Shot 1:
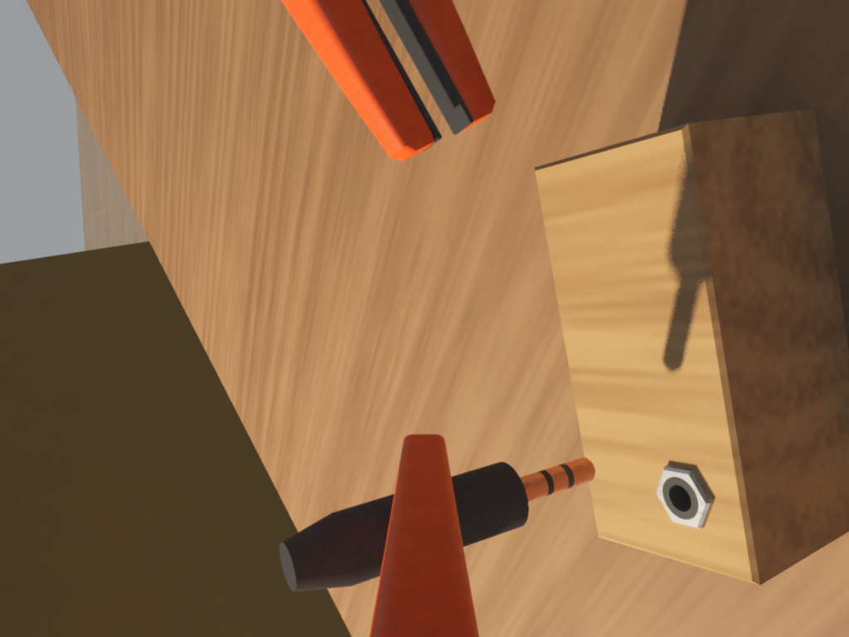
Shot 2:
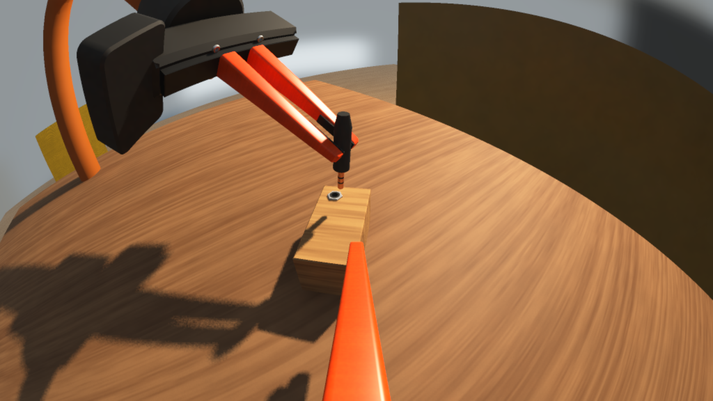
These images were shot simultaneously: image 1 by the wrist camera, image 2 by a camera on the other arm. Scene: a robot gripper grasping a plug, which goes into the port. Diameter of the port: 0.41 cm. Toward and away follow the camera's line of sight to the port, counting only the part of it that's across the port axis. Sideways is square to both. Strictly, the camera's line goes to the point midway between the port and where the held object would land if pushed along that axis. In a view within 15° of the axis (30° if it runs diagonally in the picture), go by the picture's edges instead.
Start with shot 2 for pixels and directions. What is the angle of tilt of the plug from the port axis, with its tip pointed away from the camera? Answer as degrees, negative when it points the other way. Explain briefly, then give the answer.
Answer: Tip at [340, 188]
30 mm back along its center line: [342, 142]
If it were straight, that would be at [337, 141]
The difference has a component of 1.3 px closer to the camera
At about 0.83 px/mm, that's 1.3 / 0.83 = 1.6 mm
Its tail end leans asin(1.6 / 30) = 3° that way, so its tip points farther from the camera
Final answer: 3
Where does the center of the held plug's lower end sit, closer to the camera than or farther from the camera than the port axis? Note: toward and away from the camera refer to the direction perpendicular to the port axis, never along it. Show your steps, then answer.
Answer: Shot 2: tip at [340, 188], port at [334, 194]
Shot 1: tip at [589, 468], port at [680, 498]
Let g be the gap along the axis, d the offset away from shot 2's camera, and s the offset to the right in shot 2
s ≈ 3.8 mm
In shot 2 it looks 3.7 mm out along the axis: 0.8 g + 0.6 d - 0.01 s = 3.7
In shot 1 it looks -9.1 mm across the axis (down is positive): 0.98 d - 0.22 s = -9.1
Solving: g = 11.0 mm, d = -8.4 mm
Final answer: Closer
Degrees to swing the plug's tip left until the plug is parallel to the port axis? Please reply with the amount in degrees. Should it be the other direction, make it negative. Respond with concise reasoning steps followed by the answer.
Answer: Tip at [340, 188]
30 mm back along its center line: [342, 142]
If it were straight, that would be at [337, 141]
The difference has a component of 4.6 px right
At about 1.94 px/mm, that's 4.6 / 1.94 = 2.4 mm
Its tail end leans asin(2.4 / 30) = 5° that way, so its tip points left
Final answer: -5
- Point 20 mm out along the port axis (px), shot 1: [580, 545]
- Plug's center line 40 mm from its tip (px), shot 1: [333, 551]
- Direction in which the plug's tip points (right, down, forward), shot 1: [0.88, -0.18, 0.44]
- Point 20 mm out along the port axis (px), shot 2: [332, 167]
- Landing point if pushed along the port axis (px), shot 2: [341, 202]
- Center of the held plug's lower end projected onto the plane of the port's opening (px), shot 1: [642, 446]
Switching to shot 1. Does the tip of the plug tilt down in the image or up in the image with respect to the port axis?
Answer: Down
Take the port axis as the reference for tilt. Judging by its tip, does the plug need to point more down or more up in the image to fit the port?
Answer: up
